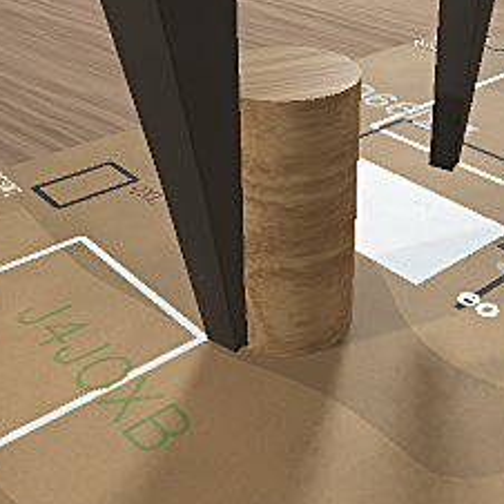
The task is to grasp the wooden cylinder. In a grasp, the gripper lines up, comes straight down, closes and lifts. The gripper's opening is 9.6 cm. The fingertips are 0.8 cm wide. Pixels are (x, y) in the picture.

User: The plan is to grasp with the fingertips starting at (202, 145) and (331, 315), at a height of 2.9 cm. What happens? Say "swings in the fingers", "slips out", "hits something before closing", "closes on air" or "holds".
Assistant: holds
